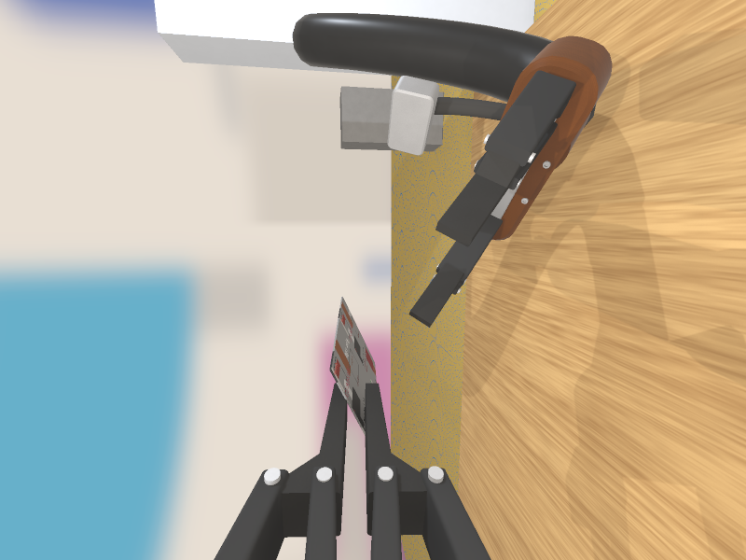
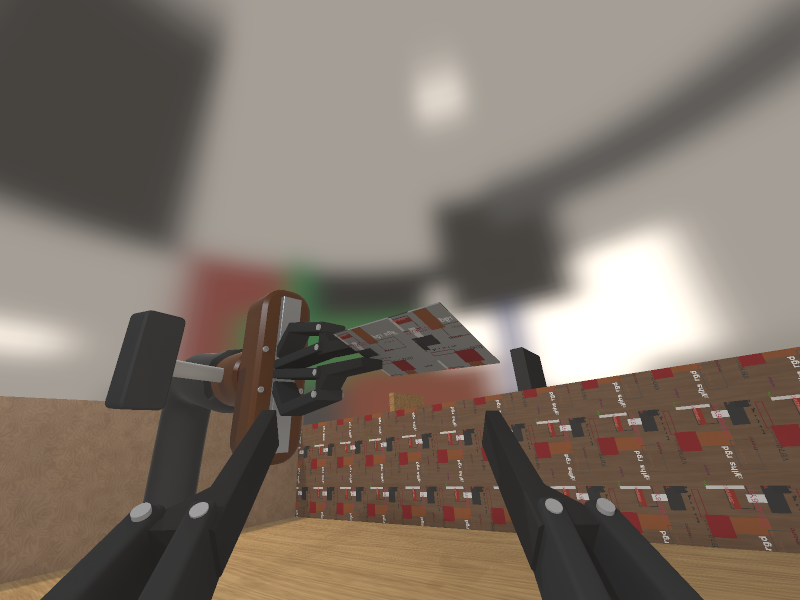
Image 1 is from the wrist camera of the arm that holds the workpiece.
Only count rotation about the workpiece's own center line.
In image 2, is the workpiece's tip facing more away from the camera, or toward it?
Toward

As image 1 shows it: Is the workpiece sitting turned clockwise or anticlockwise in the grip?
Anticlockwise

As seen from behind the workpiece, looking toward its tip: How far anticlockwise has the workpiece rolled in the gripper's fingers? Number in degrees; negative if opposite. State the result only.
25
